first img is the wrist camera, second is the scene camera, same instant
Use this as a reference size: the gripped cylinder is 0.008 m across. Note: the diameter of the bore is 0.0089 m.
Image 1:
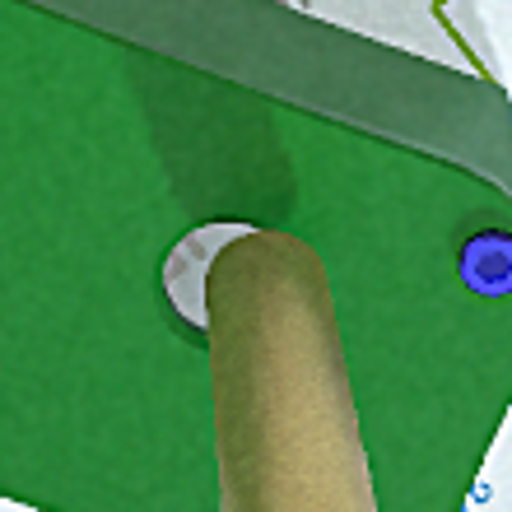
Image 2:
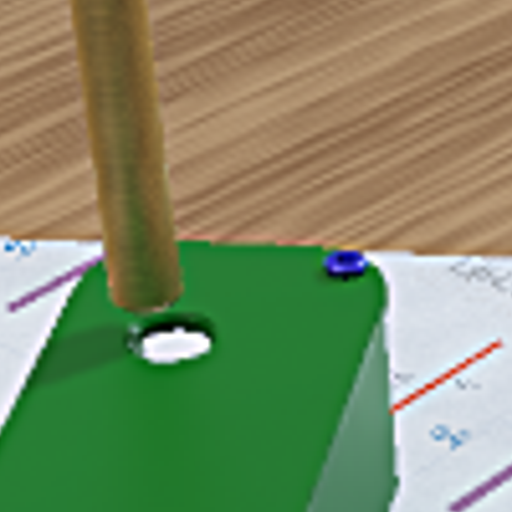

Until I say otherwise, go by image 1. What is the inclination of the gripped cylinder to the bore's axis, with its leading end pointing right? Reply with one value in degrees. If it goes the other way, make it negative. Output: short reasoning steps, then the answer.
Leading end at [265, 279]
30 mm back along its center line: [295, 489]
If it were straight, that would be at [250, 489]
The difference has a component of 45.3 px right
At about 18.92 px/mm, that's 45.3 / 18.92 = 2.4 mm
Its tail end leans asin(2.4 / 30) = 5° that way, so its leading end points left
Final answer: -5
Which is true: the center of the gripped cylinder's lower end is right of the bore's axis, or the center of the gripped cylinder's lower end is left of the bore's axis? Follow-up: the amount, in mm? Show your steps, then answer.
Leading end at [265, 279], bore at [229, 286]
Gap along the axis ≈ 3.1 mm
Pushed straight in, it lands at [266, 262]
Its miss has a component of 34.9 px right
Scale that way ≈ 15.11 px/mm
Offset = 34.9 / 15.11 = 2.3 mm
Final answer: 2.3 mm right
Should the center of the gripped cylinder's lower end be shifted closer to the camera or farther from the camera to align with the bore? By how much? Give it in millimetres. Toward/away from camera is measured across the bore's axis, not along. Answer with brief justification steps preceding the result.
Image 1: leading end at [265, 279], bore at [229, 286]
Image 2: leading end at [148, 302], bore at [171, 335]
Let g be the gap along the axis, d the offset away from image 1's camera, and s the offset to the right in image 1
s ≈ 2.3 mm
In image 1 it looks -0.7 mm out along the axis: 0.39 g + 0.92 d - 0.02 s = -0.7
In image 2 it looks 3.9 mm out along the axis: 0.86 g - 0.01 d + 0.51 s = 3.9
Solving: g = 3.1 mm, d = -2.0 mm
Final answer: 2.0 mm farther
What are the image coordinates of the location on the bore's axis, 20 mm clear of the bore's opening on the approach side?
[214, 415]
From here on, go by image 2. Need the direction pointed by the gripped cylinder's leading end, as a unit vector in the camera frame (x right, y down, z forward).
[0.06, 0.87, 0.49]
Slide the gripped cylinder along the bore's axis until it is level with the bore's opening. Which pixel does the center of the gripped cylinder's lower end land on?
[151, 327]
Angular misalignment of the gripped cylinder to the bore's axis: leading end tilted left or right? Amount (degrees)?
0 degrees
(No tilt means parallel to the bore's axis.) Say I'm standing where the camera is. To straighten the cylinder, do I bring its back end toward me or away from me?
Toward
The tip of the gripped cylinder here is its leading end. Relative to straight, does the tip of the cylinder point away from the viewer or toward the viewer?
toward
